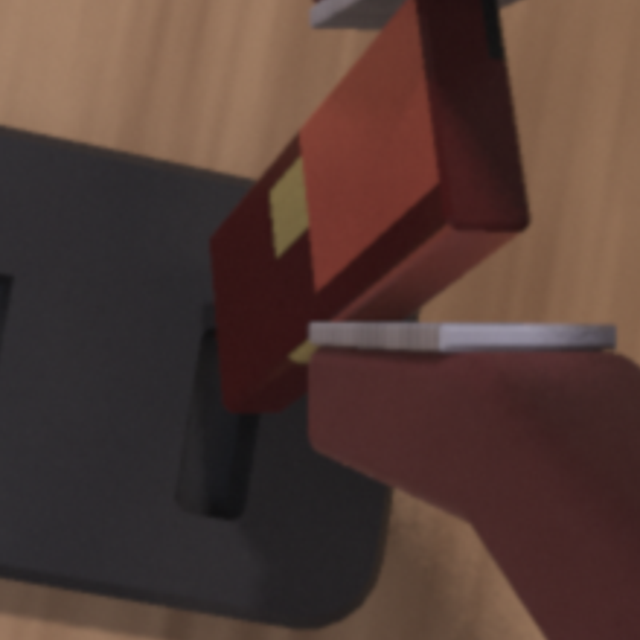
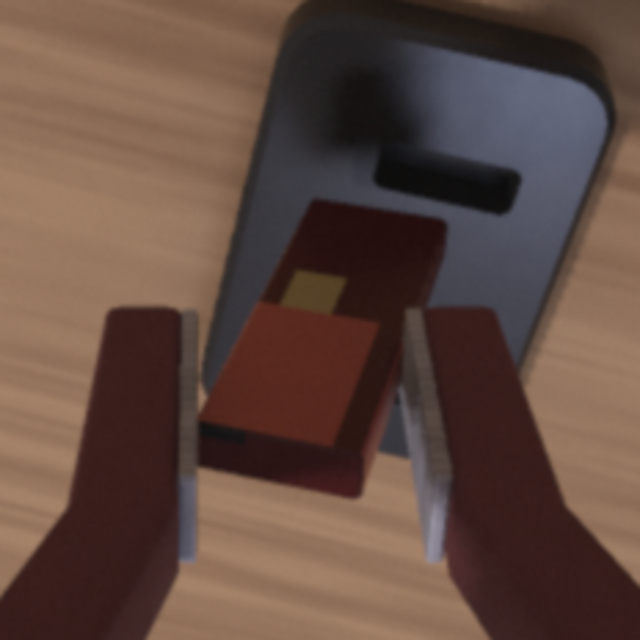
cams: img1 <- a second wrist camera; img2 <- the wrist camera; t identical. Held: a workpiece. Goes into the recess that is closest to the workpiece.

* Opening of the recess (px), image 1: (222, 423)
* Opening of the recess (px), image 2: (447, 179)
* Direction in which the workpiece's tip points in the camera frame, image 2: [0.30, -0.47, 0.83]

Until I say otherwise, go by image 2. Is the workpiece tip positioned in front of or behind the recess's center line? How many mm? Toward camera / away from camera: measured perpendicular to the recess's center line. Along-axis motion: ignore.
Behind, 0.1 mm
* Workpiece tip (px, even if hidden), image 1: (245, 322)
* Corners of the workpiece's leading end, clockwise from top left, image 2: (313, 199), (445, 219), (442, 255), (312, 234)

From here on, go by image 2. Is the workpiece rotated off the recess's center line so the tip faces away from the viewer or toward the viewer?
Away

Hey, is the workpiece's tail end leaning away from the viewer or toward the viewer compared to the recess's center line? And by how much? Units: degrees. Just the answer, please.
Toward, 3 degrees

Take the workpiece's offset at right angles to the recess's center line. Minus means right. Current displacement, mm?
9.0 mm

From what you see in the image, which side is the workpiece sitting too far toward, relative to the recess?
The left
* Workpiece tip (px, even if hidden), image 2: (377, 227)
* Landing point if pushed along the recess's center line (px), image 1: (213, 335)
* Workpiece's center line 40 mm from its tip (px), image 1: (415, 158)
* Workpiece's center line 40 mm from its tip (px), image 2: (299, 407)
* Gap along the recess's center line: 11.8 mm
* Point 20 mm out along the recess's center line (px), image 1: (282, 412)

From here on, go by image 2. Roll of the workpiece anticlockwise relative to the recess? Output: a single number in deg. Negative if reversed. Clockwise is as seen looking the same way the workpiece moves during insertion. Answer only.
11

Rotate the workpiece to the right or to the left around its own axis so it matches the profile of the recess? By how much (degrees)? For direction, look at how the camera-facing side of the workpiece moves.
Right, 11 degrees

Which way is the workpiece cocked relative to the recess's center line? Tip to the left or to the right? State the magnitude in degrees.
Right, 11 degrees

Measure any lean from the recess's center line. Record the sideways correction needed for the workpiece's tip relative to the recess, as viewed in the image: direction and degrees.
Left, 11°
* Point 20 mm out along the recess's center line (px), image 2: (450, 261)
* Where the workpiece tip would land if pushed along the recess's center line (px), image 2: (379, 180)

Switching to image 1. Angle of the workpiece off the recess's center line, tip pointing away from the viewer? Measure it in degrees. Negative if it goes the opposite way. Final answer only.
-5

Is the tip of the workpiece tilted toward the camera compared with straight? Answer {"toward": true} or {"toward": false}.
{"toward": true}
